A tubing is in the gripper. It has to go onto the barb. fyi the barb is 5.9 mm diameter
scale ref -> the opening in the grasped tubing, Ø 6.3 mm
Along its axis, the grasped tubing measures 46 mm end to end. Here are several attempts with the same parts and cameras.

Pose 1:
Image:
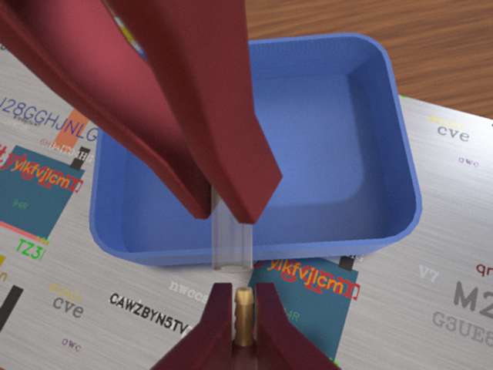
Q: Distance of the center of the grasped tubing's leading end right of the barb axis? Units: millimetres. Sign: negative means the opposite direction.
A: -3

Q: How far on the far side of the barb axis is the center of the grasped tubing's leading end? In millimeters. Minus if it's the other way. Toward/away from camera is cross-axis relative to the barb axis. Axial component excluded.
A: -4

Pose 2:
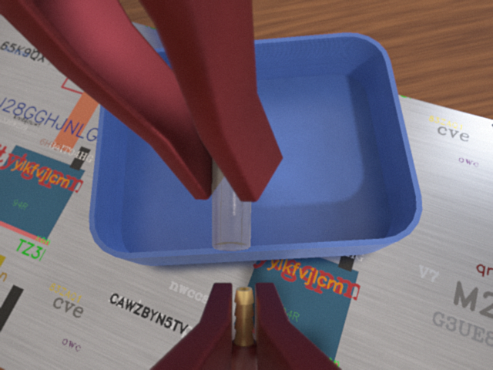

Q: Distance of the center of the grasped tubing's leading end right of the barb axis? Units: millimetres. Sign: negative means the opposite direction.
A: -4

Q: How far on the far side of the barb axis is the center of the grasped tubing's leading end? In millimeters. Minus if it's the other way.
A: 0

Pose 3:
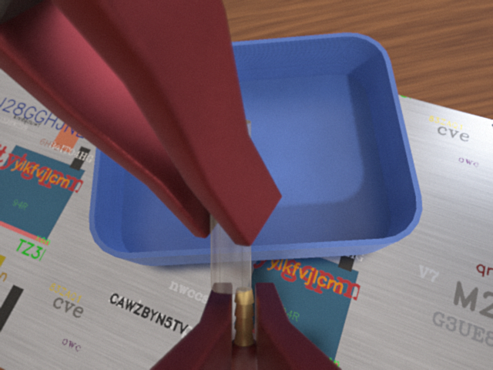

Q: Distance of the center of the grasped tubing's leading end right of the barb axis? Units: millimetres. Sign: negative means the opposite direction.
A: -4

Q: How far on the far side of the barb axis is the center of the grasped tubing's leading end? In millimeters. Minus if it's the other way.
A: -4

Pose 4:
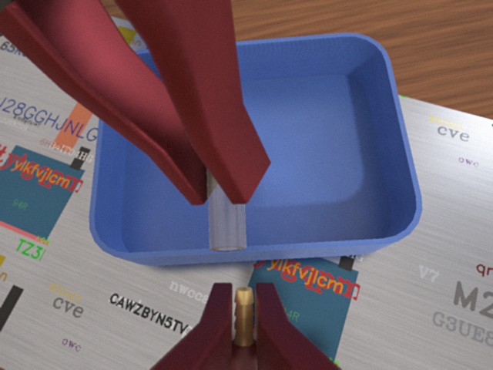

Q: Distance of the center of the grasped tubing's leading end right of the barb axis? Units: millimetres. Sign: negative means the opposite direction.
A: -5

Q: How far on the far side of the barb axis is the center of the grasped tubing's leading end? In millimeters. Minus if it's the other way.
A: 4

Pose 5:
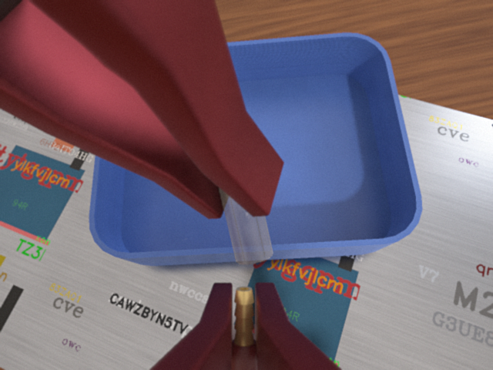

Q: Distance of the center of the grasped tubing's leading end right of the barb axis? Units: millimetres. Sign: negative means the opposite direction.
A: 3

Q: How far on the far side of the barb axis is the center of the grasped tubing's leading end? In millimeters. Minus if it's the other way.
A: 1

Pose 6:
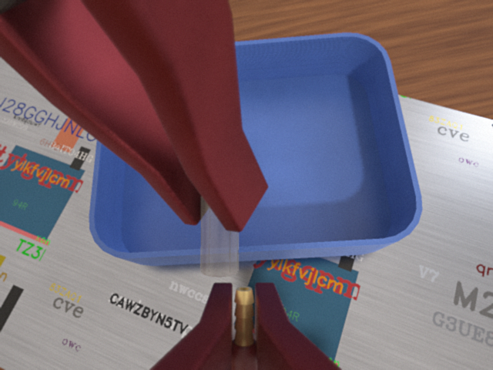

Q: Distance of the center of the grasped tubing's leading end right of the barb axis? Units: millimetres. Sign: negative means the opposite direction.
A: -7

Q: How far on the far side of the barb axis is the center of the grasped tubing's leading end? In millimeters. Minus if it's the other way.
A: 3

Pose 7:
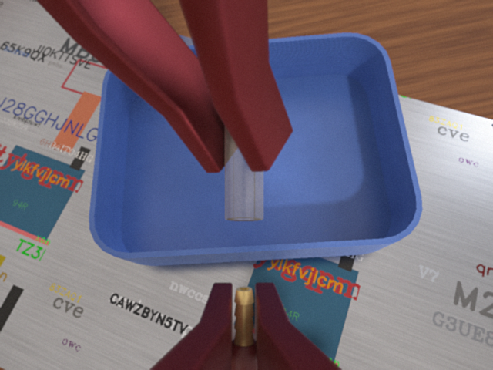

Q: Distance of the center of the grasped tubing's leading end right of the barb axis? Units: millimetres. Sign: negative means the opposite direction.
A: 0

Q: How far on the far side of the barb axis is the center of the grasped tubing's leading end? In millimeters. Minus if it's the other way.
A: 0
